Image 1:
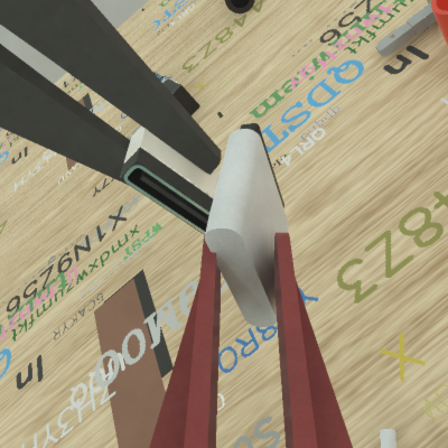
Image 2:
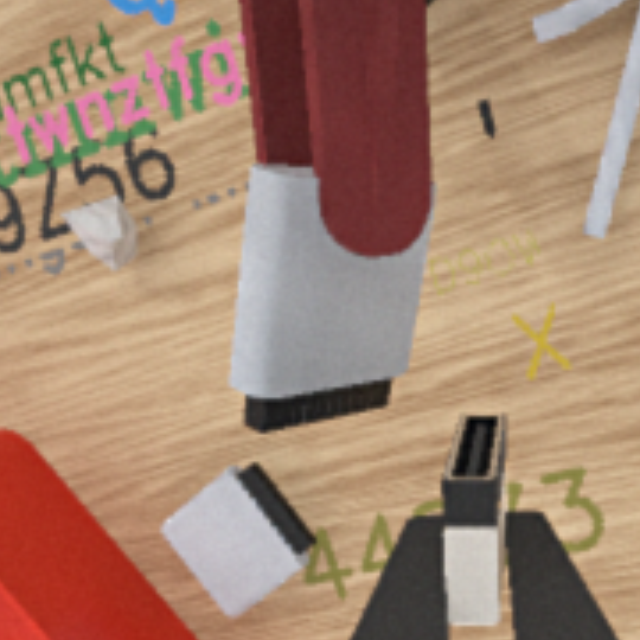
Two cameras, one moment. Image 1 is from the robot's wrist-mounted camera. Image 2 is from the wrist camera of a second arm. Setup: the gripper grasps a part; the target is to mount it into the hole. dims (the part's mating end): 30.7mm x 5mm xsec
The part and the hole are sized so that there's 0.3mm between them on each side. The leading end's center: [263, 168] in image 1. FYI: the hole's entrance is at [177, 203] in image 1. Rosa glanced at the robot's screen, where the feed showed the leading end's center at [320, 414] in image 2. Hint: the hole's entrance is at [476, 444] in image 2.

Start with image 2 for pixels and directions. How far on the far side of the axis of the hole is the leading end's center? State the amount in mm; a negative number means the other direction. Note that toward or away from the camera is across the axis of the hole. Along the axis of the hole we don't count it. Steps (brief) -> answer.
Image 2: leading end at [320, 414], hole at [476, 444]
Image 1: leading end at [263, 168], hole at [177, 203]
Let g be the gap along the axis, d the offset away from image 2's camera, and s the offset to the right in image 2
s ≈ -24.9 mm
In image 2 it looks 5.5 mm out along the axis: 0.95 g + 0.32 d + 0.03 s = 5.5
In image 1 it looks 21.7 mm across the axis (right is positive): 0.92 d - 0.39 s = 21.7
Solving: g = 2.2 mm, d = 13.0 mm
Answer: +13.0
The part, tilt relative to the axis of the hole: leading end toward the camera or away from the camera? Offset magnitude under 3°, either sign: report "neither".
neither
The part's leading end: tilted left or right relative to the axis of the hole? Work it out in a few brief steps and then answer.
Leading end at [320, 414]
20 mm back along its center line: [336, 296]
If it were straight, that would be at [309, 293]
The difference has a component of 27.0 px right
At about 6.39 px/mm, that's 27.0 / 6.39 = 4.2 mm
Its tail end leans asin(4.2 / 20) = 12° that way, so its leading end points left
Answer: Left
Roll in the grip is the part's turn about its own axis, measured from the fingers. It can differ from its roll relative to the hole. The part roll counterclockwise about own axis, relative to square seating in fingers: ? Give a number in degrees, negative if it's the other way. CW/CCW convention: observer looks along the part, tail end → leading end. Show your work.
Across its leading end, its midline runs from [309, 410] to [331, 420]
Square in the fingers, that would run from [312, 409] to [328, 420]
So it's rolled about 15° counterclockwise
Answer: +15
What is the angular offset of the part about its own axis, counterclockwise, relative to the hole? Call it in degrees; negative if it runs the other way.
-32
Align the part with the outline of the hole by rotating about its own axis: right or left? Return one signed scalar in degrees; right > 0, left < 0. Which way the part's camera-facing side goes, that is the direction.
+32
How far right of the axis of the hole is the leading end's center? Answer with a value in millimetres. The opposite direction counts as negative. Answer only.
-24.9
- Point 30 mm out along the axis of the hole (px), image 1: [166, 277]
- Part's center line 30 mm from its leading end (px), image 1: [249, 253]
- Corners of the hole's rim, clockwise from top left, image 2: [466, 415], [498, 415], [488, 478], [450, 478]
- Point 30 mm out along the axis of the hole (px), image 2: [471, 250]
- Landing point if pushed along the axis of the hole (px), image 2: [321, 427]
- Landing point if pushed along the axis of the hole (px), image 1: [263, 163]
